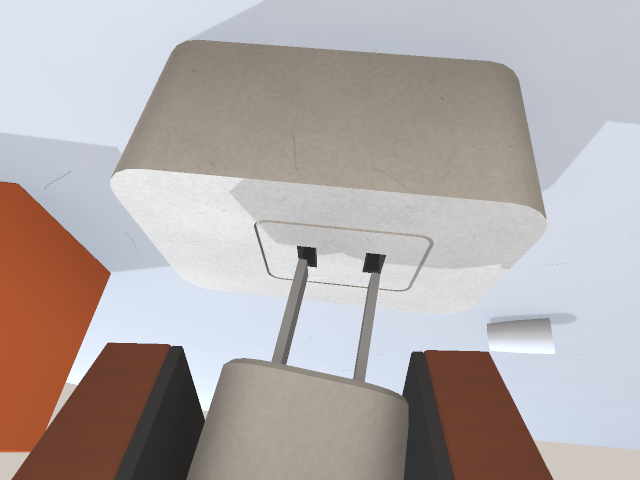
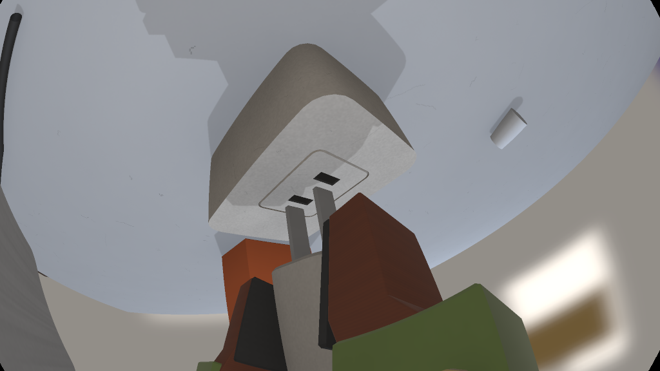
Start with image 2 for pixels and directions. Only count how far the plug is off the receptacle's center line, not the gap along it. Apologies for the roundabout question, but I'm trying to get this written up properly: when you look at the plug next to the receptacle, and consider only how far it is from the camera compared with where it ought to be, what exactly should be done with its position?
Move it farther from the camera

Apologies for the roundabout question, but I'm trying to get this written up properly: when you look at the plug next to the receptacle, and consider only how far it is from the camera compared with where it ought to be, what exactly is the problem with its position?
It's too close to the camera

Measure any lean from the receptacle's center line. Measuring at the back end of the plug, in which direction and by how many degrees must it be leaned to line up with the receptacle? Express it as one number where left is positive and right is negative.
-4°

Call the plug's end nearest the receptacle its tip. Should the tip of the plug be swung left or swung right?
It should be swung left.

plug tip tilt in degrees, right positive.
4

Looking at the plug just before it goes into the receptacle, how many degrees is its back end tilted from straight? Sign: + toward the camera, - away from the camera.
-4°

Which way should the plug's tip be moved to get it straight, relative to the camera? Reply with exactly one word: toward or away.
away

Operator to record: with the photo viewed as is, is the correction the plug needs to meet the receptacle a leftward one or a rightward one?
Rightward

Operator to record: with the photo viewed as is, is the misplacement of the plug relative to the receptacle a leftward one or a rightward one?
Leftward

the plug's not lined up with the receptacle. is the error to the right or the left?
to the left
